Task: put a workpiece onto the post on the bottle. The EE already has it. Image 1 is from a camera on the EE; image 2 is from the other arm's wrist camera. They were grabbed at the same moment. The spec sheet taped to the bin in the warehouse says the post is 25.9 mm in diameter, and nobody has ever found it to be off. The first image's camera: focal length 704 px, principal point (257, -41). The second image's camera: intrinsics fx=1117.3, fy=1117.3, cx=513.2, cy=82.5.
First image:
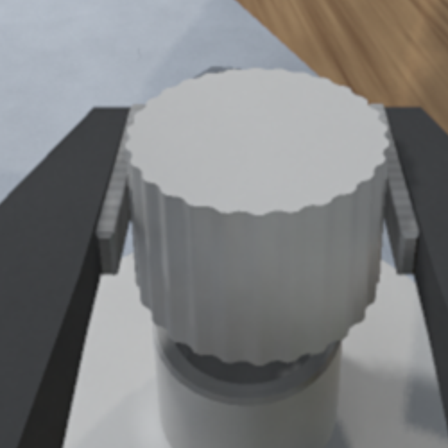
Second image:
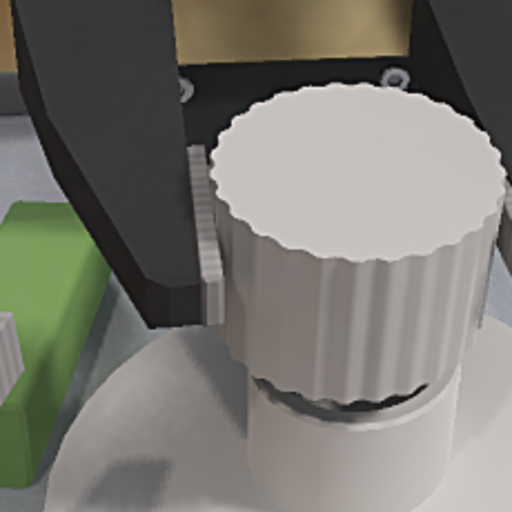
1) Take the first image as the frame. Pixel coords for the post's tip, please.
(247, 310)

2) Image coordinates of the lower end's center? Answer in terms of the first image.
(257, 260)

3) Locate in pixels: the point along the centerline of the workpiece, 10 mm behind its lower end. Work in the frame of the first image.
(257, 196)

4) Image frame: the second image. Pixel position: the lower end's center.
(349, 298)

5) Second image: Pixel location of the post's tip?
(356, 348)

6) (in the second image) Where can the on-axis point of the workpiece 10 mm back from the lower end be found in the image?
(355, 233)

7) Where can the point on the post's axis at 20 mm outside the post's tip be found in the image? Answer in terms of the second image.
(365, 214)

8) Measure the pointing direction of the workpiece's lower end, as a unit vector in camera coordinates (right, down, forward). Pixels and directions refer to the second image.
[-0.14, 0.84, 0.53]

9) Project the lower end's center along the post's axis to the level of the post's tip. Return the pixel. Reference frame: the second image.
(346, 352)

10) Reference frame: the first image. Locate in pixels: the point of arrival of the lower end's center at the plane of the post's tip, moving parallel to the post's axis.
(257, 307)

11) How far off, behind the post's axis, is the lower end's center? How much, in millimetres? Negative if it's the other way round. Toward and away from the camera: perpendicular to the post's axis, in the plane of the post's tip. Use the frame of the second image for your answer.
-1

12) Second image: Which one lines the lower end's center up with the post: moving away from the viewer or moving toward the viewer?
away

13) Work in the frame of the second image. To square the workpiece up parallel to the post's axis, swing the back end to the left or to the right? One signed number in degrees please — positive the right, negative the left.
-1
